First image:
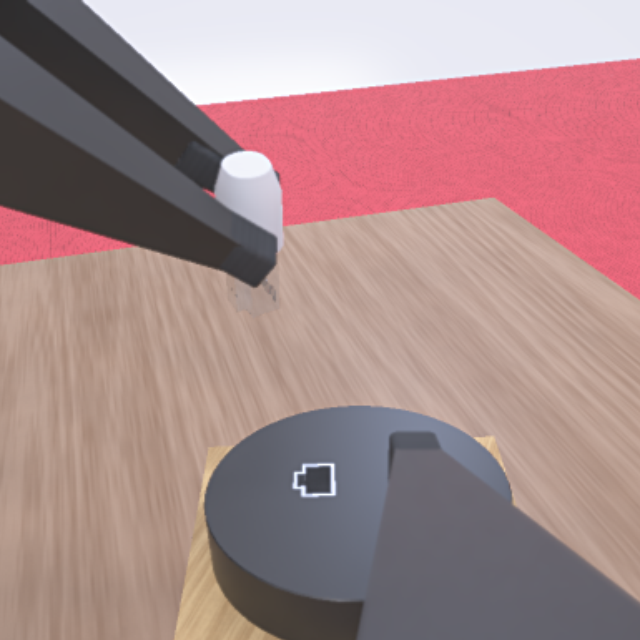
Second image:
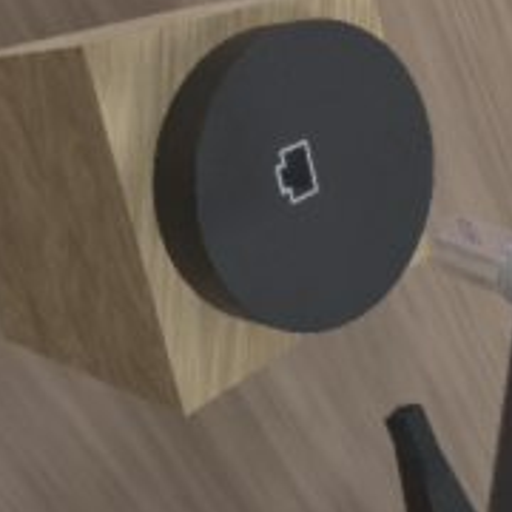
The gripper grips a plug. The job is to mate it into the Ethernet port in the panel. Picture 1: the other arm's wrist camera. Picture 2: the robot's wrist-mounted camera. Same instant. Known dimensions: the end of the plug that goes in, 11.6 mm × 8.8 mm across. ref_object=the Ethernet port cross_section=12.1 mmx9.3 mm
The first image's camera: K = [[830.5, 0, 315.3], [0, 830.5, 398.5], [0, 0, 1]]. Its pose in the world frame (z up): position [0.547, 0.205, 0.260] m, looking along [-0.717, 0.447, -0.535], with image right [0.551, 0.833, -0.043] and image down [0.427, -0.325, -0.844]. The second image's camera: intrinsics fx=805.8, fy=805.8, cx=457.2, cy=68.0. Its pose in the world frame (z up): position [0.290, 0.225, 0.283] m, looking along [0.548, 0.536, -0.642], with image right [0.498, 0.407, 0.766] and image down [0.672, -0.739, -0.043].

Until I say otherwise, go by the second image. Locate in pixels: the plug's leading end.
(451, 241)

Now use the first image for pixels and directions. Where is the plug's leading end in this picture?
(255, 299)

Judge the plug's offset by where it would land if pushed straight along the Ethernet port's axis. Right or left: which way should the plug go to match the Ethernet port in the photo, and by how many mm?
Right, 12.2 mm

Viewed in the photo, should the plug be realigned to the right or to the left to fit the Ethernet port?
Right

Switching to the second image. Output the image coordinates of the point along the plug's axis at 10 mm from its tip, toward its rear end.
(494, 257)

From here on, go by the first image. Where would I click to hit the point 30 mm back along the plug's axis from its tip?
(247, 180)

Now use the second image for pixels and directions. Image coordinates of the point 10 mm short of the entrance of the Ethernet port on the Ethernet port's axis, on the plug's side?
(325, 173)

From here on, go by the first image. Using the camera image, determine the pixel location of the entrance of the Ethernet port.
(318, 479)

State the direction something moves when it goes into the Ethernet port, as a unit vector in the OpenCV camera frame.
[0.04, 0.84, 0.53]

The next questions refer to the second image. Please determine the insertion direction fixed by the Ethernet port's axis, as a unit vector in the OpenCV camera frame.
[-0.77, 0.04, 0.64]

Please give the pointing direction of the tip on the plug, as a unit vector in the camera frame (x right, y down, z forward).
[-0.82, -0.18, 0.55]

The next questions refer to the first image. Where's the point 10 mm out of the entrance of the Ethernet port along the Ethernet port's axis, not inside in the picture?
(316, 449)

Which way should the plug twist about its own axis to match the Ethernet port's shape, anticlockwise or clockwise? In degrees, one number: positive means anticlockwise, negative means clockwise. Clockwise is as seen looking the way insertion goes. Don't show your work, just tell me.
-28

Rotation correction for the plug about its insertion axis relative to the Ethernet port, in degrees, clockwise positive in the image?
+28

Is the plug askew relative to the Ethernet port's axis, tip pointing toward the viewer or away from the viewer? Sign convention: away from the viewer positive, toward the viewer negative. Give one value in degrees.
14

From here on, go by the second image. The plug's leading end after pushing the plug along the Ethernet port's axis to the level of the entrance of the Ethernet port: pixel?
(269, 218)

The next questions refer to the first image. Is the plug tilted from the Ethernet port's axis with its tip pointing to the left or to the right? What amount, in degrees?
left, 2°

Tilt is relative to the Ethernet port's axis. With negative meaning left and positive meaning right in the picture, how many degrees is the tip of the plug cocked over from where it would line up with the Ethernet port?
-2°

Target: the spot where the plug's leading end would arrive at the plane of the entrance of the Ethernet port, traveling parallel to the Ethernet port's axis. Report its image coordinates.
(273, 499)

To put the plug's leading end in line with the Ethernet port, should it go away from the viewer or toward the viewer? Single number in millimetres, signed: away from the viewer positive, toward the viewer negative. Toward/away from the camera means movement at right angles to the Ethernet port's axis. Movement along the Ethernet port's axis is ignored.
6.9

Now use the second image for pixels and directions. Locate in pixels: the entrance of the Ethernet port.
(299, 171)

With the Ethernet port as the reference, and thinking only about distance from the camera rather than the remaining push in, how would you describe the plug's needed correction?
Further from the camera
